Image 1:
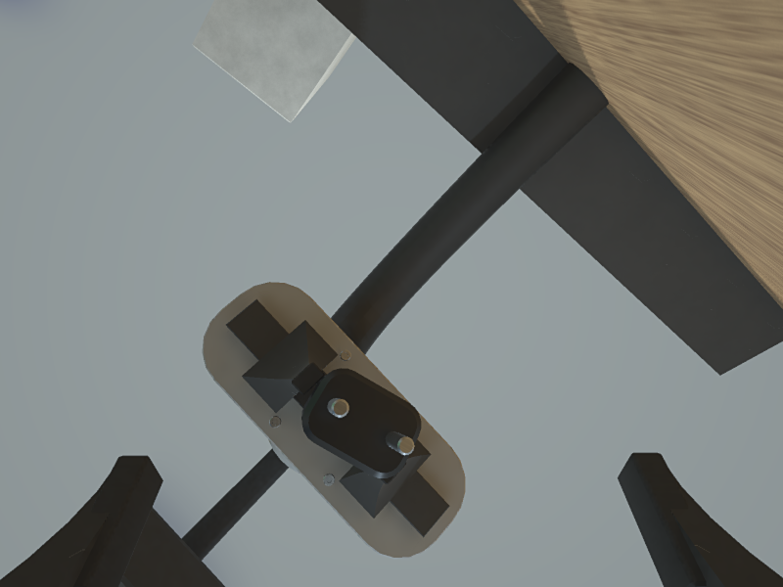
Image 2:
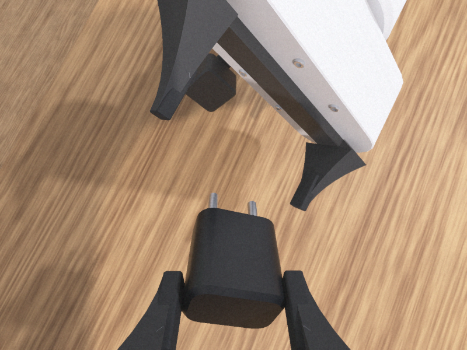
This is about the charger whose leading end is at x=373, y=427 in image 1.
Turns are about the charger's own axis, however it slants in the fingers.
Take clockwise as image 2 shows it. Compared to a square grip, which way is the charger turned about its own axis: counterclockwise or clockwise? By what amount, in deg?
16 degrees clockwise
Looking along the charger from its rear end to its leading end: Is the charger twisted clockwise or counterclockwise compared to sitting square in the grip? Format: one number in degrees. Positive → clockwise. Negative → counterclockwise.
16
